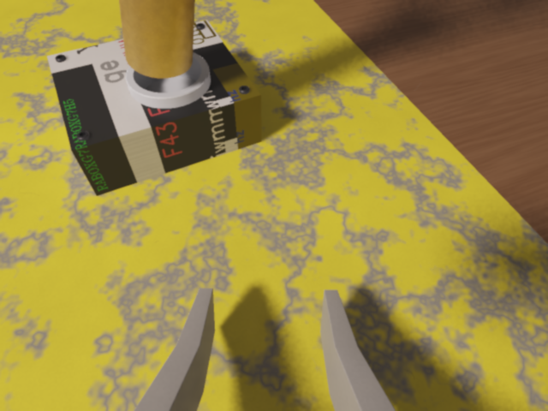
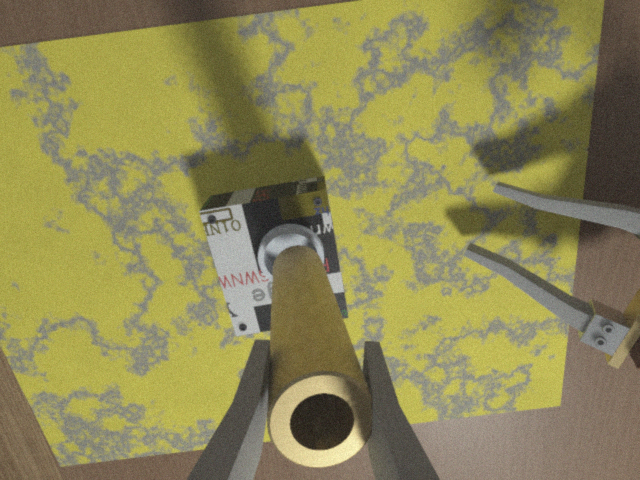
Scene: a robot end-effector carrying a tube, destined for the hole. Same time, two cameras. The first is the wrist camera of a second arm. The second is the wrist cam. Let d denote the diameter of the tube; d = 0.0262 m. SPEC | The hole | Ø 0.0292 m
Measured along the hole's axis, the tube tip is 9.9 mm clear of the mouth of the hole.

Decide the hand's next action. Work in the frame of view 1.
Swing the tube's back end 10° to the left and 4° further from the camera, pivoting on its tip. Shift the tube 1.9 mm to the right and 4.1 mm further from the camera. Then slide it straight in.
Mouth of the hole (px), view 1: (167, 71)
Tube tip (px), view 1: (159, 57)
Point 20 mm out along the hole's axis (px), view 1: (157, 28)
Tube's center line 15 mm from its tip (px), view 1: (158, 23)
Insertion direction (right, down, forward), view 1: [-0.03, 0.60, 0.80]
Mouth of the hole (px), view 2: (291, 258)
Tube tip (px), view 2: (298, 269)
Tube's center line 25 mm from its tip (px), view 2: (300, 285)
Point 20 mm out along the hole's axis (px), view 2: (289, 275)
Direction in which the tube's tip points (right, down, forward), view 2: [-0.11, -0.22, 0.97]
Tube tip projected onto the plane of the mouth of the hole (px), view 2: (298, 261)
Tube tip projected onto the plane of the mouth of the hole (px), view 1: (164, 77)
